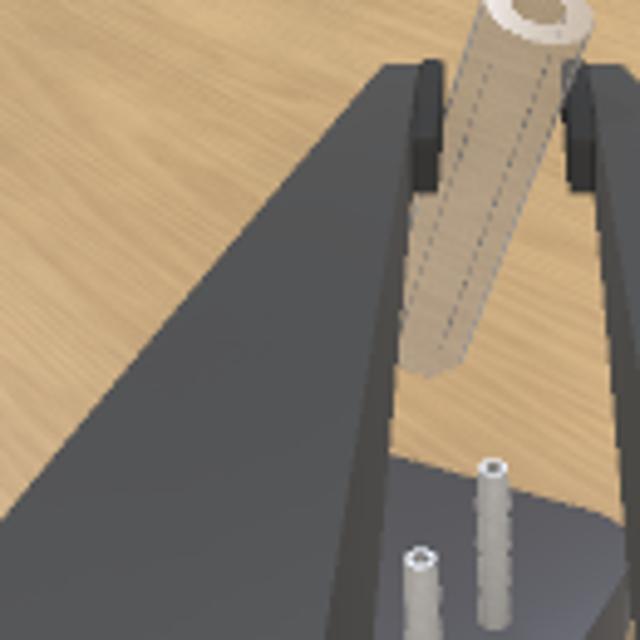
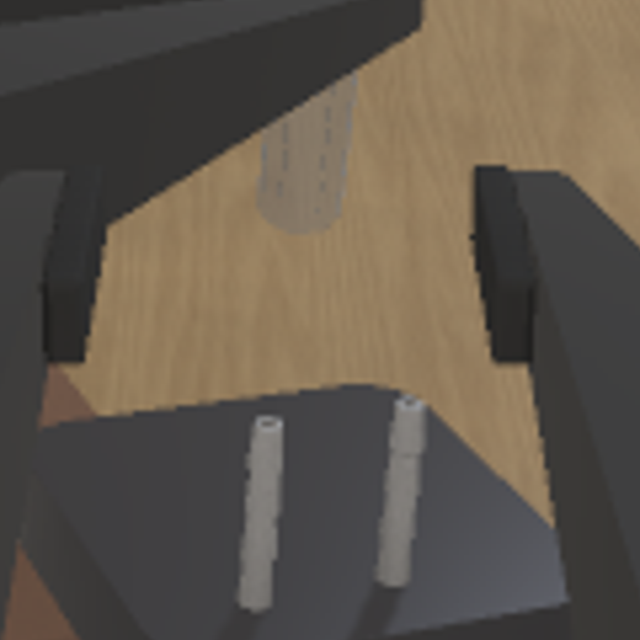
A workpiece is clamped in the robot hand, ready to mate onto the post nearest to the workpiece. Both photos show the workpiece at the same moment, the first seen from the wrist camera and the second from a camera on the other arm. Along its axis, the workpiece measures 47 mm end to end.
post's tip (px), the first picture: (420, 558)
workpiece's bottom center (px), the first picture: (420, 340)
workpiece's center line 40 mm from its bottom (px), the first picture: (517, 67)
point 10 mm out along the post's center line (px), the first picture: (417, 491)
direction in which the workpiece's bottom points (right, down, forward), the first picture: [-0.26, 0.72, 0.64]
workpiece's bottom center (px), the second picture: (299, 206)
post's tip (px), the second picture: (269, 423)
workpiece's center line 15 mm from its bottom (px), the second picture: (308, 116)
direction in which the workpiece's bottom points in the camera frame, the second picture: [-0.07, 0.70, 0.71]
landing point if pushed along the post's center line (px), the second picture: (281, 421)
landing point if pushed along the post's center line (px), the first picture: (427, 549)

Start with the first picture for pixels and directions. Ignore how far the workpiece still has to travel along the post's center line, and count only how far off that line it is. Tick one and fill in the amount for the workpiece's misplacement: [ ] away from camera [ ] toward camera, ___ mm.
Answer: Away from camera, 1.6 mm

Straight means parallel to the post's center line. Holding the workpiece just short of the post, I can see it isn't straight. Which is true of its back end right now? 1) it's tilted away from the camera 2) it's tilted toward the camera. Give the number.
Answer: 2

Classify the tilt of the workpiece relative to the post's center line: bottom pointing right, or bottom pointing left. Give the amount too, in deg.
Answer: left, 14 degrees
